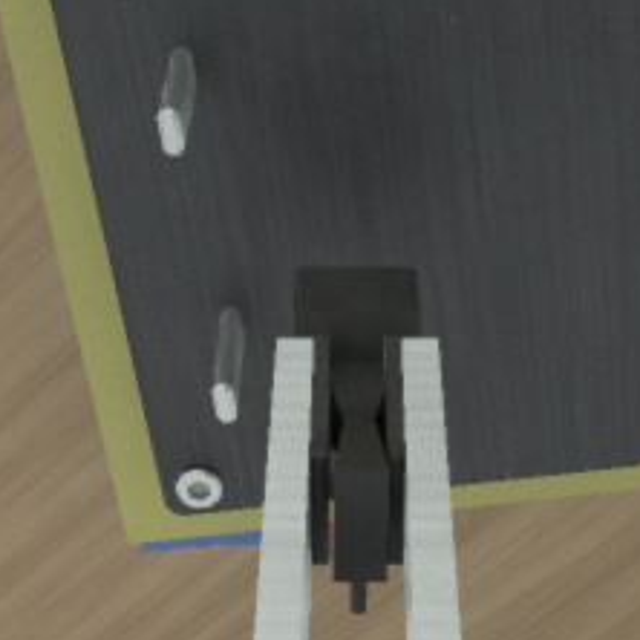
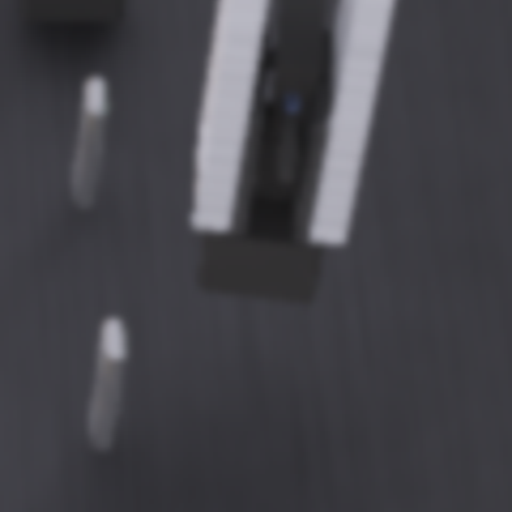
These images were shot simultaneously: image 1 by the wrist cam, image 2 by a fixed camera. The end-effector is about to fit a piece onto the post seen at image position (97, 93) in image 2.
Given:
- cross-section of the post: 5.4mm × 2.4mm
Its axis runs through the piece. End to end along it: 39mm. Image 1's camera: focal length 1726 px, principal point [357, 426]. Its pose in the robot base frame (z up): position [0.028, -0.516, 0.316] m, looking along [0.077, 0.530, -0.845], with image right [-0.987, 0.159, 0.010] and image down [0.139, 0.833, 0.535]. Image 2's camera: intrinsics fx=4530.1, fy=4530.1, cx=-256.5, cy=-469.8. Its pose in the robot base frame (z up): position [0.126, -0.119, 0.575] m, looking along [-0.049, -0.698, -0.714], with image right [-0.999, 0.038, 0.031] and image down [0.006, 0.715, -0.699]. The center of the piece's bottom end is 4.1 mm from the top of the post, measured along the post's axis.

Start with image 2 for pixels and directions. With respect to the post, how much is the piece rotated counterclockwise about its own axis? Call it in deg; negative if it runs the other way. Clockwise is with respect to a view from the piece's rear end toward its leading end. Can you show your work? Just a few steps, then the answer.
Across its leading end, its midline runs from [201, 235] to [316, 249]
Matched to the post, that would run from [201, 241] to [316, 243]
So it's rolled about 8° clockwise
Answer: -8

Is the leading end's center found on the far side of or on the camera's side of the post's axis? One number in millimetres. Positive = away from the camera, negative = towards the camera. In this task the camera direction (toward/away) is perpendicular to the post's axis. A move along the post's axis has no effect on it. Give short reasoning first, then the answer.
Image 2: leading end at [258, 242], post at [97, 93]
Image 1: leading end at [355, 331], post at [170, 134]
Let g be the gap along the axis, d the offset away from image 2's camera, and s the offset to the right in image 2
s ≈ 21.4 mm
In image 2 it looks -14.1 mm out along the axis: 0.61 g + 0.79 d - 0.03 s = -14.1
In image 1 it looks 16.7 mm out along the axis: 0.4 g - 0.9 d - 0.16 s = 16.7
Solving: g = 4.4 mm, d = -20.4 mm
Answer: -20.4

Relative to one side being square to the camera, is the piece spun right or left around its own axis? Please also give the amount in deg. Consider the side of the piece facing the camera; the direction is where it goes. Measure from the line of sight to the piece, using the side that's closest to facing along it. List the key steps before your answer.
Across its leading end, its midline runs from [201, 235] to [316, 249]
Square to the camera, that would run from [202, 230] to [315, 254]
So it's rolled about 6° right
Answer: right, 6°

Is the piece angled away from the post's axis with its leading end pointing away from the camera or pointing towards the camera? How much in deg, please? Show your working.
Leading end at [258, 242]
30 mm back along its center line: [291, 76]
If it were straight, that would be at [289, 82]
The difference has a component of 6.7 px away from the camera
At about 7.13 px/mm, that's 6.7 / 7.13 = 0.9 mm
Its rear end leans asin(0.9 / 30) = 2° that way, so its leading end points towards the camera
Answer: towards, 2°
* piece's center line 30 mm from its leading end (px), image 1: [359, 473]
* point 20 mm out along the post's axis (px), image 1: [154, 214]
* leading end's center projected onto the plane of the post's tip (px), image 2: [254, 263]
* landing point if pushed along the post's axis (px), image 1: [354, 313]
